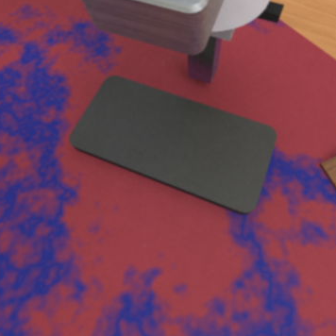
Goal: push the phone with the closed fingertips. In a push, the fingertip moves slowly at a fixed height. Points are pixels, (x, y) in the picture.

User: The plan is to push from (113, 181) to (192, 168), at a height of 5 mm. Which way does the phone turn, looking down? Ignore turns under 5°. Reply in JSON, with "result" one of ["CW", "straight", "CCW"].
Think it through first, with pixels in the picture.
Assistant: In the picture, it goes mostly right.
The center of mass is at (172, 138).
The push's line passes below the center of mass.
Pushing right, below the center of mass, turns it counterclockwise.
Answer: {"result": "CCW"}
